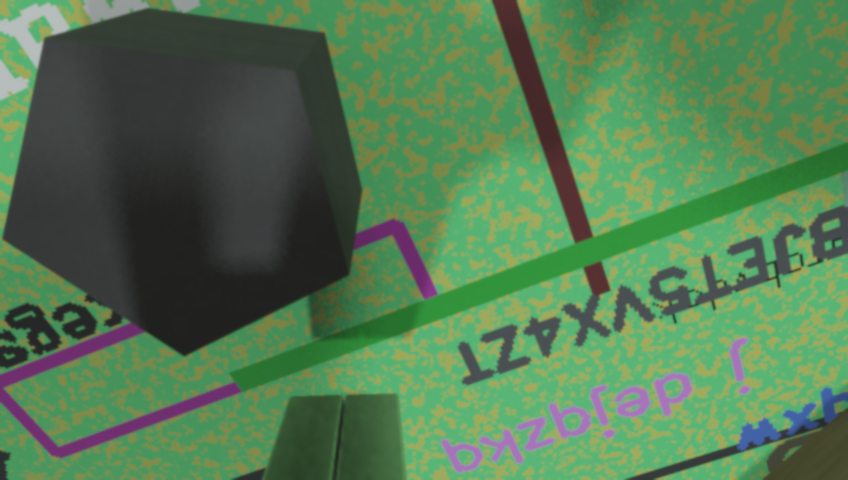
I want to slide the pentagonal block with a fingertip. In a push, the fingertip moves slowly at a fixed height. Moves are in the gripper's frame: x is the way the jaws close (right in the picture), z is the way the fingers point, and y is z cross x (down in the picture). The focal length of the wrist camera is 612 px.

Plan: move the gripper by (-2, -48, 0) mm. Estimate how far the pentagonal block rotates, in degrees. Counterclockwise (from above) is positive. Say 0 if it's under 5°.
37

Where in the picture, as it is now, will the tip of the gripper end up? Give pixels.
(305, 108)

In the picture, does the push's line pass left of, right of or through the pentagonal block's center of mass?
Right of it
